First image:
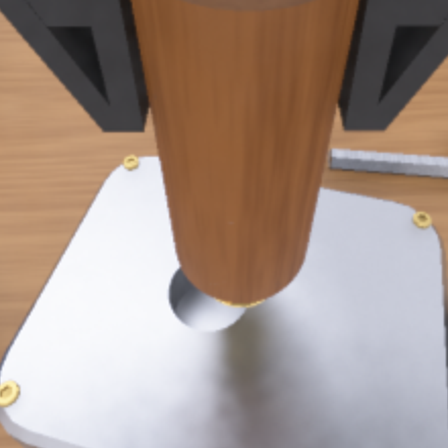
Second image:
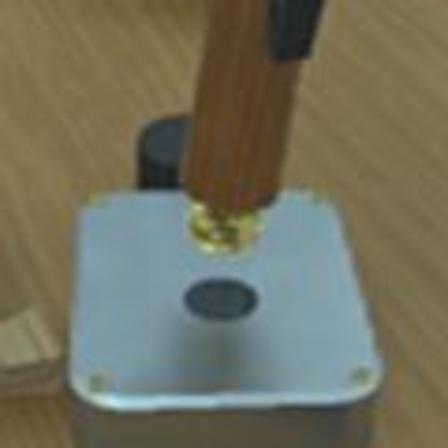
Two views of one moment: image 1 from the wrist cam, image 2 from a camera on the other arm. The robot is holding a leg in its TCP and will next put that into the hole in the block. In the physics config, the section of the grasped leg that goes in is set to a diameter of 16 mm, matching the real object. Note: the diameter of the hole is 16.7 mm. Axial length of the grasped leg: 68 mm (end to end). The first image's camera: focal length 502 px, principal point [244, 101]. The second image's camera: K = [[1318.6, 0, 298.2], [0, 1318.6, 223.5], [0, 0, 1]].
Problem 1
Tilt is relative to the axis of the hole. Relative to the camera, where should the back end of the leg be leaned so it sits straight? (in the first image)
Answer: Away from the camera

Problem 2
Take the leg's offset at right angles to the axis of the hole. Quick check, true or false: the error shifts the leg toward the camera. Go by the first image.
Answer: True

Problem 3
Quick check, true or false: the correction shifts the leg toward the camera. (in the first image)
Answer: False

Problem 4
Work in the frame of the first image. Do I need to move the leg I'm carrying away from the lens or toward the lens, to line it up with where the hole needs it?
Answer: I need to move it away from the lens.

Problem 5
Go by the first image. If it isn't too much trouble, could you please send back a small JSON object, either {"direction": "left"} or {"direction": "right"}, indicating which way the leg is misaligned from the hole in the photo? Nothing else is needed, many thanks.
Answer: {"direction": "right"}
